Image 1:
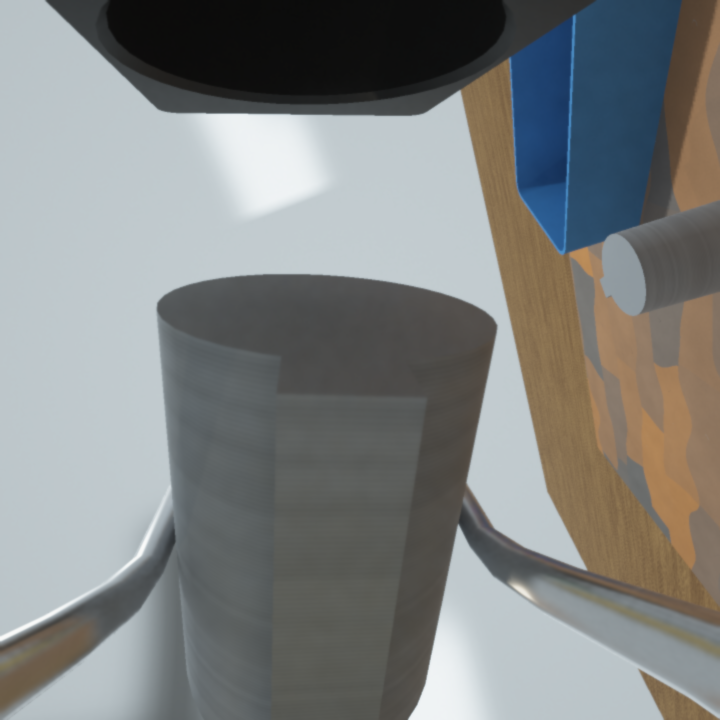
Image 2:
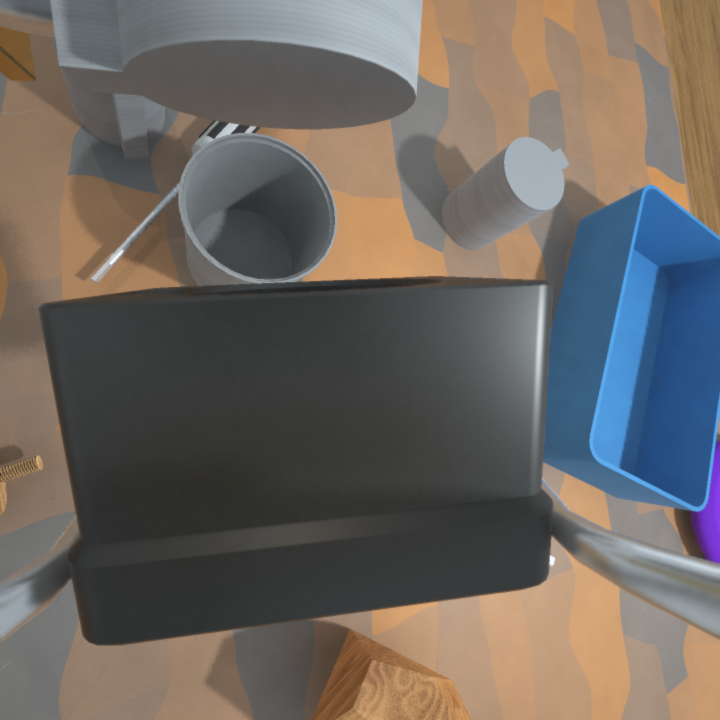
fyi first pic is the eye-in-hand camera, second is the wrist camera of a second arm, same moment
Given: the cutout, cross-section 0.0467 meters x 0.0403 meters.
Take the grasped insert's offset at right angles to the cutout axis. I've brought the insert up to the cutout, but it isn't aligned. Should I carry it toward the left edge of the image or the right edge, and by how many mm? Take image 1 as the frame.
The left edge, 1 mm

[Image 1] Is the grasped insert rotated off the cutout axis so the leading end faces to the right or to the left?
Right

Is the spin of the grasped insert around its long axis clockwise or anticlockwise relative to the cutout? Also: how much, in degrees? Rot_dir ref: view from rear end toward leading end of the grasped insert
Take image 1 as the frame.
Anticlockwise, 4°

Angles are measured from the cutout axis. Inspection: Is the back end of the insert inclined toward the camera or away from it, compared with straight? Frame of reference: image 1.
The back end is inclined 3° away from the camera.

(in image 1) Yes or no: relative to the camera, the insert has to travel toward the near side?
No

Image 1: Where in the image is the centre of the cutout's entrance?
[312, 58]

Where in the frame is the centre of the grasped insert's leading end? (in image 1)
[330, 303]

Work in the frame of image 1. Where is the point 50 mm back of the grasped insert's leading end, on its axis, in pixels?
[312, 599]

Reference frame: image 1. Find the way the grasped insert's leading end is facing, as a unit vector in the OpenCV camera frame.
[0.07, -0.93, -0.35]

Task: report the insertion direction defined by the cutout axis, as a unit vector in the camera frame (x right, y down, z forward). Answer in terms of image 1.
[-0.02, -0.95, -0.32]

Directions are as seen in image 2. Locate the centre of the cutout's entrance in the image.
[305, 285]

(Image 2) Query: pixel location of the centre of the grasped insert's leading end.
[276, 98]

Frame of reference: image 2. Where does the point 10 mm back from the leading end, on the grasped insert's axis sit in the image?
[275, 16]

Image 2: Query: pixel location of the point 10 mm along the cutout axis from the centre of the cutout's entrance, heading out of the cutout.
[302, 218]

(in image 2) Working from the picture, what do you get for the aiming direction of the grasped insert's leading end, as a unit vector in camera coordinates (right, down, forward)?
[-0.03, 0.96, 0.28]

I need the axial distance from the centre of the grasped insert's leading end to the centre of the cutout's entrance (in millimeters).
27 mm

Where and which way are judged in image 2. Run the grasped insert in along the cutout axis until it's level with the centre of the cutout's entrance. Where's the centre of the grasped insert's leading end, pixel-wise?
[288, 285]

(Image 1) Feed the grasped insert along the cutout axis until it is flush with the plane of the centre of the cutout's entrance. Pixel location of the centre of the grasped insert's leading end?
[322, 50]
